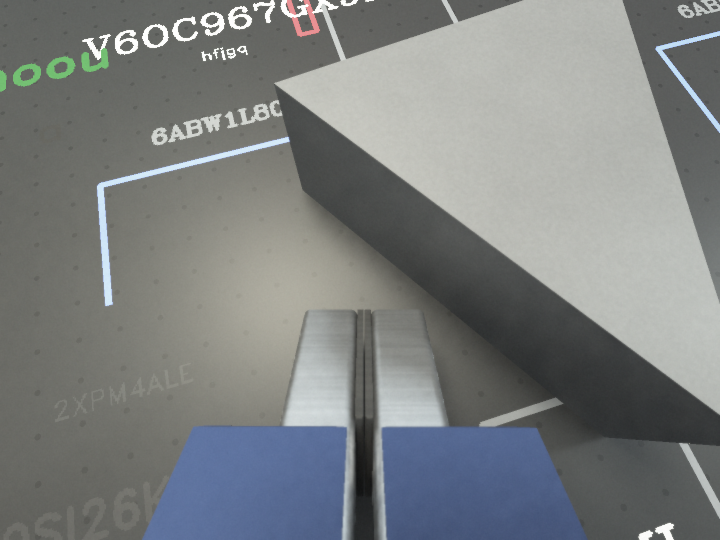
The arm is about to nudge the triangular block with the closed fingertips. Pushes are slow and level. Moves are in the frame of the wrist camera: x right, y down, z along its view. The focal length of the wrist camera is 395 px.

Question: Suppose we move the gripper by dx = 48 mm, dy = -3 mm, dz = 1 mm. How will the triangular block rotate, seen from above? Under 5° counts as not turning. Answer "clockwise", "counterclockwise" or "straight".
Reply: counterclockwise

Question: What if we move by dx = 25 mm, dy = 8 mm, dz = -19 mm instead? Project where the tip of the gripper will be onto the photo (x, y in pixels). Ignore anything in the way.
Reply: (519, 416)
